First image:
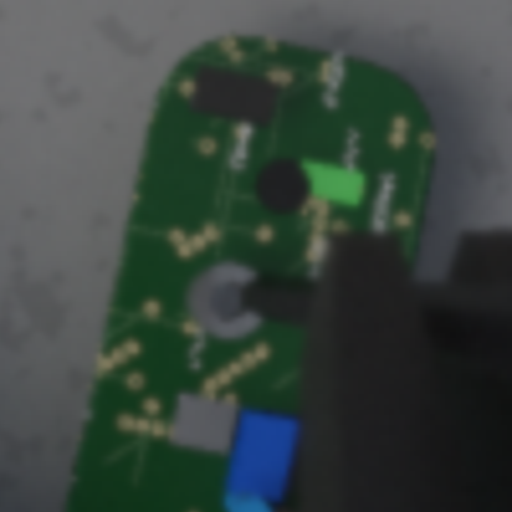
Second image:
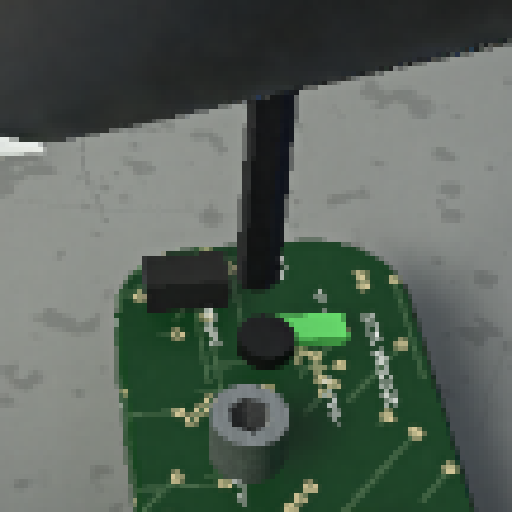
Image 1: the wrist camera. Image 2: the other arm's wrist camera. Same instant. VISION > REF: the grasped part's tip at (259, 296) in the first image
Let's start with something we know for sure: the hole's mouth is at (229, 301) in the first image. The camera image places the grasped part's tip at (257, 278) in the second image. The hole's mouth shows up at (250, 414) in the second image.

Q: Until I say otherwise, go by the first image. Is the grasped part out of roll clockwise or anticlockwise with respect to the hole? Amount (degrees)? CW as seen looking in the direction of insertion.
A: Unclear from this view: probably between 10 degrees clockwise and 22 degrees anticlockwise. A closer look or another angle would help.
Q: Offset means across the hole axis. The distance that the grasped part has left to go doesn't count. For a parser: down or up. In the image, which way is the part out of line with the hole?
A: up
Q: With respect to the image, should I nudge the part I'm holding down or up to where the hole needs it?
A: down
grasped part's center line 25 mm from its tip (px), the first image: (319, 305)
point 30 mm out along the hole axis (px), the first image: (284, 312)
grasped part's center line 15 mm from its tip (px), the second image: (267, 152)
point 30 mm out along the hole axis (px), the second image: (268, 184)
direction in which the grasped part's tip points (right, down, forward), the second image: [0.05, 0.72, 0.69]
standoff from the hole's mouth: 17.7 mm
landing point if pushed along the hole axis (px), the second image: (247, 407)
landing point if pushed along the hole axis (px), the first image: (230, 291)
